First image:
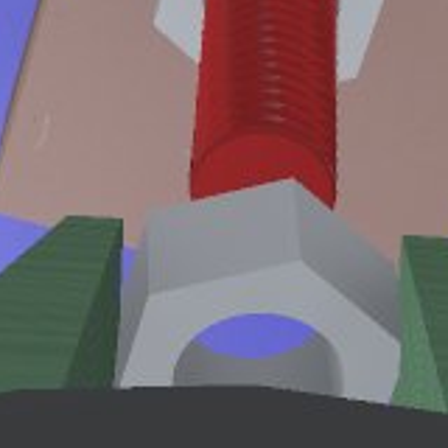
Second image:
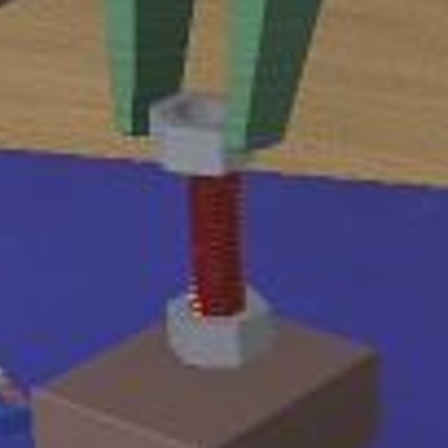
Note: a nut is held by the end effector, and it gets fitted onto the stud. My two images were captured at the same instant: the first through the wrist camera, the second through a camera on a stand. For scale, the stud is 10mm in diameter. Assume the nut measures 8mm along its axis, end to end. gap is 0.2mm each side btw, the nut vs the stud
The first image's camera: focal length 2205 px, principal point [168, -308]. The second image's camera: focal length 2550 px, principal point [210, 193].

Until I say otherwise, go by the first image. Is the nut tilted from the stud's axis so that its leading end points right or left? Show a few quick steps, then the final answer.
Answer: Leading end at [252, 292]
10 mm back along its center line: [259, 400]
If it were straight, that would be at [247, 399]
The difference has a component of 12.4 px right
At about 16.86 px/mm, that's 12.4 / 16.86 = 0.7 mm
Its tail end leans asin(0.7 / 10) = 4° that way, so its leading end points left
Final answer: Left
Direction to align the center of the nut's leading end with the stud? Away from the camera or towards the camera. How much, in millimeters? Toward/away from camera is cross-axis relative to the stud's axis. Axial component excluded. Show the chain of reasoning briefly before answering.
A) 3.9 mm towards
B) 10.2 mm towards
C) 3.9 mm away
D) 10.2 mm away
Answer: The first image: leading end at [252, 292], stud at [262, 192]
The second image: leading end at [201, 156], stud at [214, 177]
Let g be the gap along the axis, d the offset away from the first image's camera, and s the offset to the right in the first image
s ≈ -0.3 mm
In the first image it looks 6.2 mm out along the axis: 0.58 g + 0.81 d = 6.2
In the second image it looks 3.6 mm out along the axis: 0.93 g - 0.34 d - 0.17 s = 3.6
Solving: g = 5.2 mm, d = 3.9 mm
Final answer: A
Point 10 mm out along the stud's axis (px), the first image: [257, 290]
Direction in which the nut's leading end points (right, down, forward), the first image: [-0.01, -0.39, 0.92]
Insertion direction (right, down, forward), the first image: [0.07, -0.39, 0.92]
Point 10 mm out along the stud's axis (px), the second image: [212, 123]
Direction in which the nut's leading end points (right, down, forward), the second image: [-0.03, 0.91, 0.41]
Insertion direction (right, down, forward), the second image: [0.03, 0.92, 0.38]
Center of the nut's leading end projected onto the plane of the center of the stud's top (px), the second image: [202, 184]
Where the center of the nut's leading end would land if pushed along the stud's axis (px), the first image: [255, 241]
